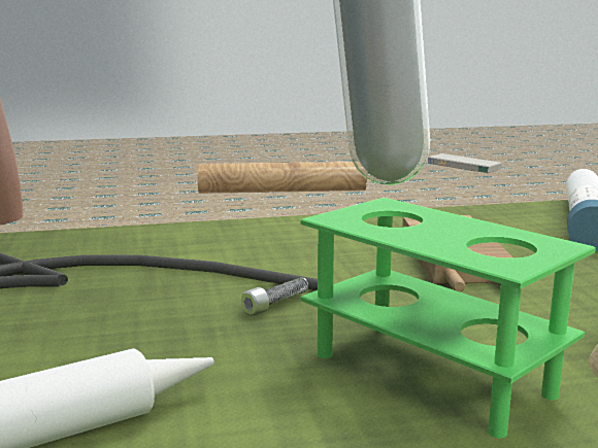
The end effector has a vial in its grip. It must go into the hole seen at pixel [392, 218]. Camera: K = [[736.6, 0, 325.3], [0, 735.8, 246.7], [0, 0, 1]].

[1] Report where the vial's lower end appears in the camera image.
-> (392, 183)

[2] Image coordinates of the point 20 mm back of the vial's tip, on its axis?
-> (384, 93)

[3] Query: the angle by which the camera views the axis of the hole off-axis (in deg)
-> 74.2

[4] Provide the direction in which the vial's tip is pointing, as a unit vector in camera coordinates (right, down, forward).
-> [0.12, 0.95, 0.31]

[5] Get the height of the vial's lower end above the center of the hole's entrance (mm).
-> 23.8

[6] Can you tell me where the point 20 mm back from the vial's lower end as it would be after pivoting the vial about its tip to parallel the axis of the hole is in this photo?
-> (396, 93)

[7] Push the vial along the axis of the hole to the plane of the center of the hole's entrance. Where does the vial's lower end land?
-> (388, 281)

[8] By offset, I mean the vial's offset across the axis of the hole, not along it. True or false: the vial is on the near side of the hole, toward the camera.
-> True

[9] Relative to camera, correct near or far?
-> Far

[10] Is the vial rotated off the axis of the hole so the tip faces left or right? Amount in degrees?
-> 7.1° right

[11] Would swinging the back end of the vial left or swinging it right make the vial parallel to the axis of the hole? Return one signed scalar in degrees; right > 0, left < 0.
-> 7.1

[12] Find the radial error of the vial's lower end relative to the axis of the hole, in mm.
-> 54.6
